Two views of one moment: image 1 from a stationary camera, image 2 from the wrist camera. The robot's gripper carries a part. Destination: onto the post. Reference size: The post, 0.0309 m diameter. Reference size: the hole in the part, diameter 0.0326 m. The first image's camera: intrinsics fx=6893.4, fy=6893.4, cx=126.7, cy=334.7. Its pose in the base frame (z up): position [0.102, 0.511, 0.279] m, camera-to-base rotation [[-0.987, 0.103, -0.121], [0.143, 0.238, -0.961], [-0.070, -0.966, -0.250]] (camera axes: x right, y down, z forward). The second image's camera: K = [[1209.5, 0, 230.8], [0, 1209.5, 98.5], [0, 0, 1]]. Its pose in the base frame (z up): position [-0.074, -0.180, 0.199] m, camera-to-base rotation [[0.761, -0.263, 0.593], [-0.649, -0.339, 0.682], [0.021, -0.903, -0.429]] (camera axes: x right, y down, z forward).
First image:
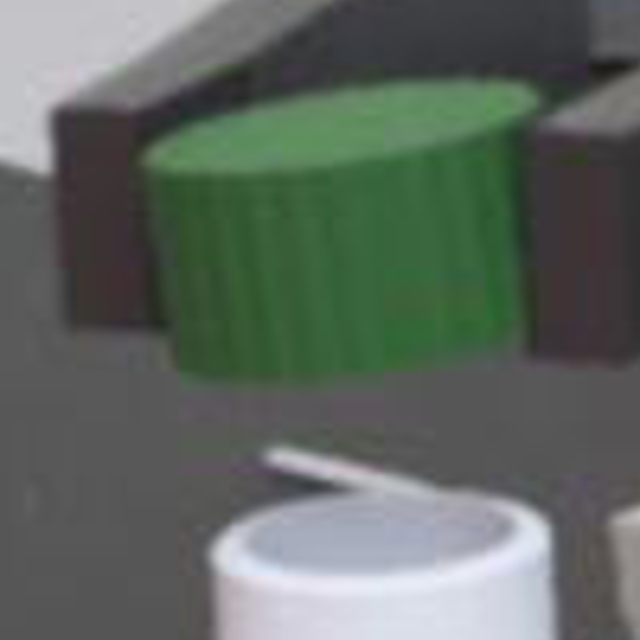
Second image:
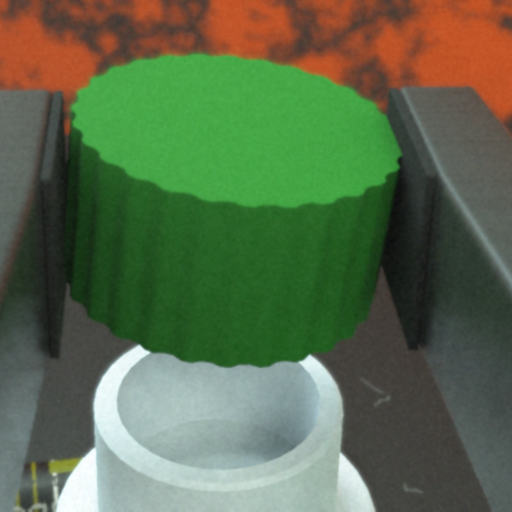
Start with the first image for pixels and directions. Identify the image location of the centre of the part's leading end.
(372, 333)
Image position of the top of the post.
(380, 535)
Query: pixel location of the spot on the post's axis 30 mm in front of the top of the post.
(359, 218)
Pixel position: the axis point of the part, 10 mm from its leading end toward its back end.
(356, 226)
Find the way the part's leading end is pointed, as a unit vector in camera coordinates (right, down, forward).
[0.16, 0.97, 0.20]
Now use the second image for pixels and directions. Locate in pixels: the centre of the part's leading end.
(218, 268)
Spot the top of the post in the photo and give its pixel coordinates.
(218, 397)
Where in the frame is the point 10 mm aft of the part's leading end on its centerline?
(228, 194)
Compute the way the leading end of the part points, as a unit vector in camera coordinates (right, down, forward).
[-0.12, 0.90, 0.42]
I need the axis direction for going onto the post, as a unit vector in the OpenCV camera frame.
[-0.02, 0.90, 0.43]
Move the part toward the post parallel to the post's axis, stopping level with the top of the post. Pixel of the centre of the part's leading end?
(215, 399)
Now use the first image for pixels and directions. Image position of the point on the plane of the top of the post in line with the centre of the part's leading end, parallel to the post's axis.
(385, 535)
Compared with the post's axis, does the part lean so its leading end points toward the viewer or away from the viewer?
toward
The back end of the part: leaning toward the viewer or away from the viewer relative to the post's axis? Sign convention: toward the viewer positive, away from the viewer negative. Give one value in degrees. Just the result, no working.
-3
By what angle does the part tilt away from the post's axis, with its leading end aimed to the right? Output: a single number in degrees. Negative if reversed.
+5
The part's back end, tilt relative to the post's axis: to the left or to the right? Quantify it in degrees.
5° left
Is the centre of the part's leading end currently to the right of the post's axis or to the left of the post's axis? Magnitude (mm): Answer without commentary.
0.5 mm right
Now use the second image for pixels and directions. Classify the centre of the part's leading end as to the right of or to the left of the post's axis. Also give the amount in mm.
0.4 mm left
